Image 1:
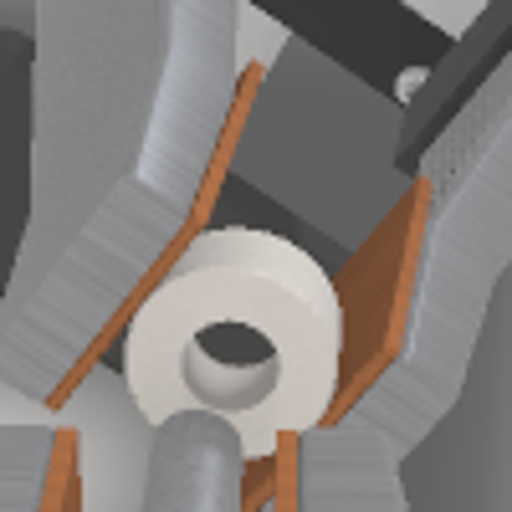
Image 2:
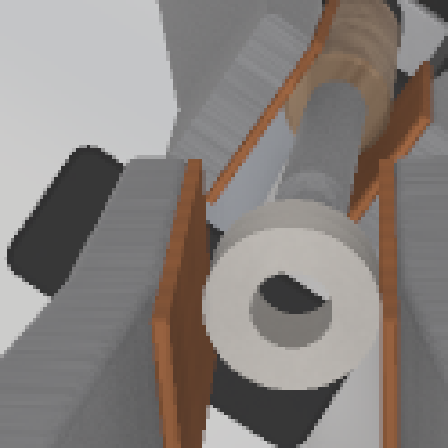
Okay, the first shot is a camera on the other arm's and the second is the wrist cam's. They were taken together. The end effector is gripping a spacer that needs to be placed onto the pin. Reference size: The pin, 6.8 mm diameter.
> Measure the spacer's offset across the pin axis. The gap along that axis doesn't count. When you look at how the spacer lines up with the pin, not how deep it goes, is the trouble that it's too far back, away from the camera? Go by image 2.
Yes

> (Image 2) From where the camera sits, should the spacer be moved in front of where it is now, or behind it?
in front

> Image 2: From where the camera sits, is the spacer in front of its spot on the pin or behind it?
behind
